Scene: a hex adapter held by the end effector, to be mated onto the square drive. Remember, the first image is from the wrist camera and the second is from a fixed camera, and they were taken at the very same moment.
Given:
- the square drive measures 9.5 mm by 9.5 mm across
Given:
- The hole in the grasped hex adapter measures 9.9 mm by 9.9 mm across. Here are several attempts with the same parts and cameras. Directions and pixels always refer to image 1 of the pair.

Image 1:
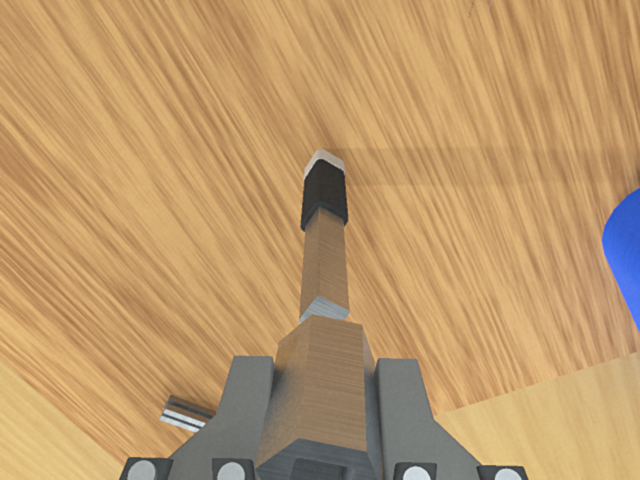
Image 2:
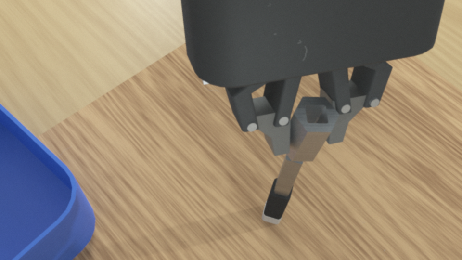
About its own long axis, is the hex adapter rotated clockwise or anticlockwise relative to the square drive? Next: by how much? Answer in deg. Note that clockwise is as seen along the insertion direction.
19 deg anticlockwise

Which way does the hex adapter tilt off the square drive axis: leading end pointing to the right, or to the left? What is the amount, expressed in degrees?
3 deg right
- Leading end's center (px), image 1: (327, 351)
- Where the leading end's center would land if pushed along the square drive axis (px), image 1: (326, 312)
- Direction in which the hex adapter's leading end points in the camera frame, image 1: [0.06, -0.49, 0.87]
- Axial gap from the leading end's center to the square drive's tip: 13 mm

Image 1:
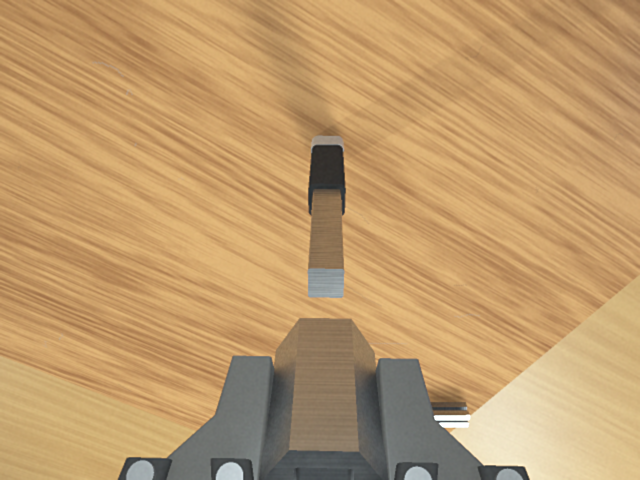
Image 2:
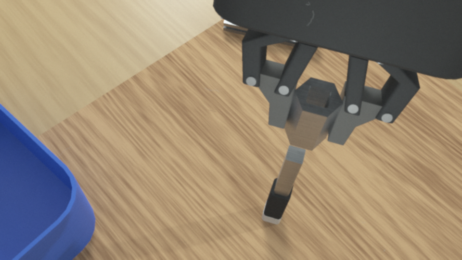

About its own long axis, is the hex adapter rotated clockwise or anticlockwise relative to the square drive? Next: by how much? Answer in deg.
0 deg

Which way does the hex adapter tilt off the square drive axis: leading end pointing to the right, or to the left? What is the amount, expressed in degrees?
0 deg
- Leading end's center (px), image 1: (325, 349)
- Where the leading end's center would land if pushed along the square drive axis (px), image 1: (325, 283)
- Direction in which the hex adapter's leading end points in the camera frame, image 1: [0.03, -0.53, 0.85]
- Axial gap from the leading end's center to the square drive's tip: 24 mm
